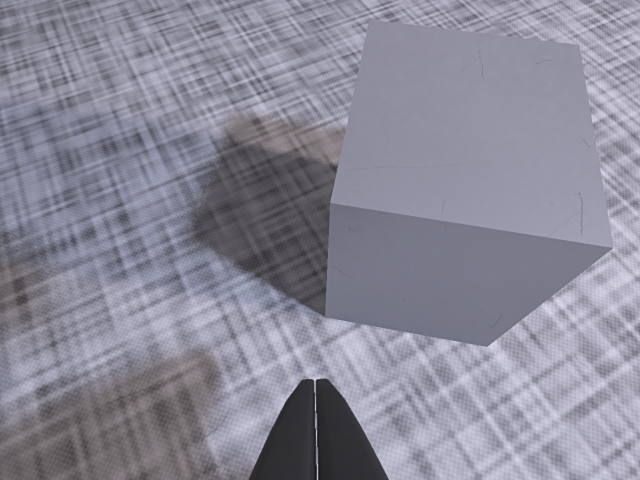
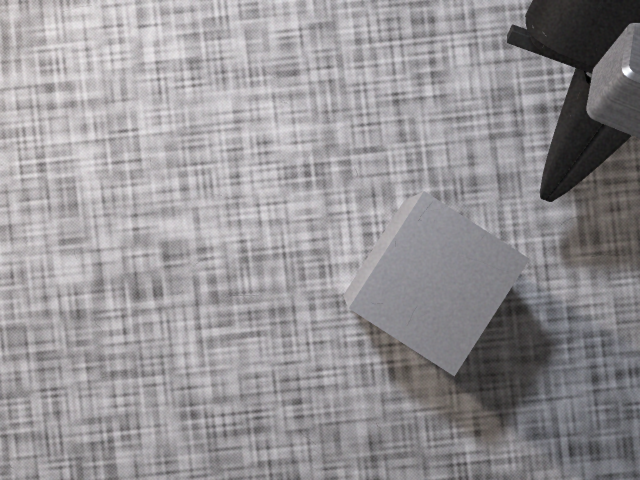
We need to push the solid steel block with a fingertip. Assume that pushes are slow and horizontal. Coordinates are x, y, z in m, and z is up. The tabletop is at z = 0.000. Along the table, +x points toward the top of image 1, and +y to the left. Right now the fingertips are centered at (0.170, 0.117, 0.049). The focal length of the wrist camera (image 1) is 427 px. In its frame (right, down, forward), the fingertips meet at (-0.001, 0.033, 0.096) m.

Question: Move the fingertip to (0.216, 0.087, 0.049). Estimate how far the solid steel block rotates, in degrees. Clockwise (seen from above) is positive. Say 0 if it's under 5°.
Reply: 0

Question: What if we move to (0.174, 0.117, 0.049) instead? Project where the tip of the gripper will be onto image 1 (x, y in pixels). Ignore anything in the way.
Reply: (315, 367)

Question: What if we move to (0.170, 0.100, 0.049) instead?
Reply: (391, 387)

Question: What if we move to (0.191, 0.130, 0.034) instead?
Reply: (267, 316)

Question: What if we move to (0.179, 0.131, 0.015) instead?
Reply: (269, 378)

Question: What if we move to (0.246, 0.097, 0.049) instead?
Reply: (380, 133)
